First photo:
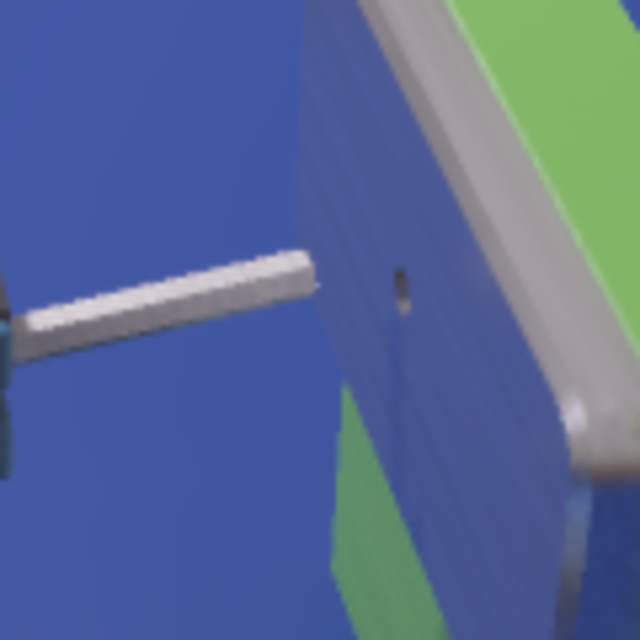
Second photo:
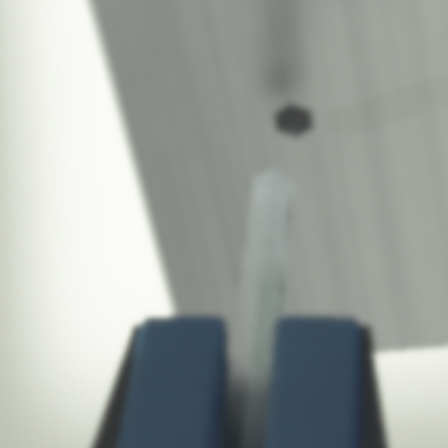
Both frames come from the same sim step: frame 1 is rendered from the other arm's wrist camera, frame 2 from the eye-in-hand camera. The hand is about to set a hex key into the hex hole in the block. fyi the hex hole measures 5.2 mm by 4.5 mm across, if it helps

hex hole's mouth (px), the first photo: [402, 291]
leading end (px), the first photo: [308, 272]
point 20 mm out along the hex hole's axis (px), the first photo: [194, 315]
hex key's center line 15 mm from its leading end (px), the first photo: [158, 307]
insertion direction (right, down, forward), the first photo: [0.99, -0.11, 0.06]
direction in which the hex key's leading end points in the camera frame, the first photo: [0.96, -0.22, 0.16]
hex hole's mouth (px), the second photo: [293, 120]
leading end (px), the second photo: [273, 185]
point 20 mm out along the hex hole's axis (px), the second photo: [284, 245]
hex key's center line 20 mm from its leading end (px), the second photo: [261, 300]
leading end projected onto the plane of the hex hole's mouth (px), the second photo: [277, 133]
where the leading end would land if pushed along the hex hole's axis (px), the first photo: [398, 262]

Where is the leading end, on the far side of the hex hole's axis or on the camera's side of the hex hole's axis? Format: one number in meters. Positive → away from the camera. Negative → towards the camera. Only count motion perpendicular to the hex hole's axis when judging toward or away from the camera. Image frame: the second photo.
0.002

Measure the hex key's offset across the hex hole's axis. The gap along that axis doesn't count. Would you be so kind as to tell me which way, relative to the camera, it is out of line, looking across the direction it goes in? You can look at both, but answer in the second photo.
Away from the camera

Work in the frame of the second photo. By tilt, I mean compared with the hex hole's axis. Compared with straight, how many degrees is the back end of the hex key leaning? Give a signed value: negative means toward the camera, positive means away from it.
-9°

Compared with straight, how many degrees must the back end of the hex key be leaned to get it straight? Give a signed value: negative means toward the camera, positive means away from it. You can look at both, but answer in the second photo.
+9°

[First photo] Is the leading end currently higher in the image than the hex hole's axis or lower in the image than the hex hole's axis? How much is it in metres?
0.003 m higher
